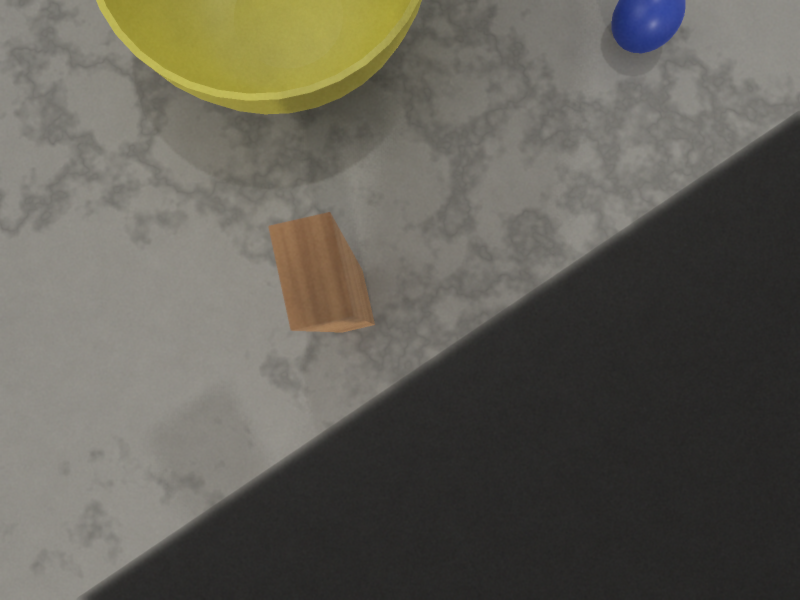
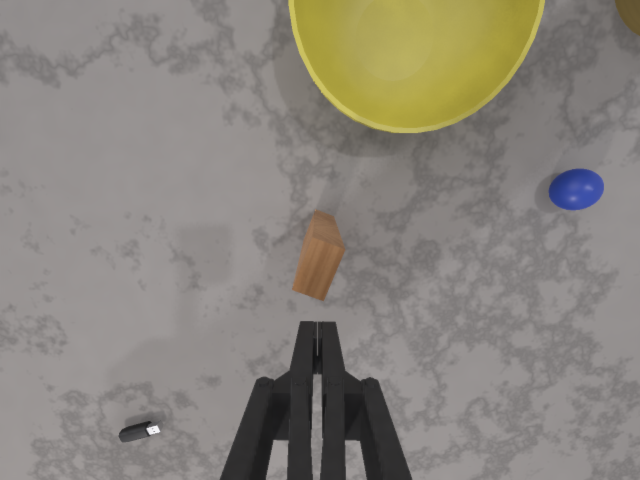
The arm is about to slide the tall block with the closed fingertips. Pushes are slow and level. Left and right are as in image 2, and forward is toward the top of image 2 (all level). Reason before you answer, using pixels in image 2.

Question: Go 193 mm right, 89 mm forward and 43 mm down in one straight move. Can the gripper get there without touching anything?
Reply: Path of the gripper's tip: [317, 338] to [595, 187]
Height above the table: 86 mm to 43 mm
Nothing is in the way.
Answer: Yes.
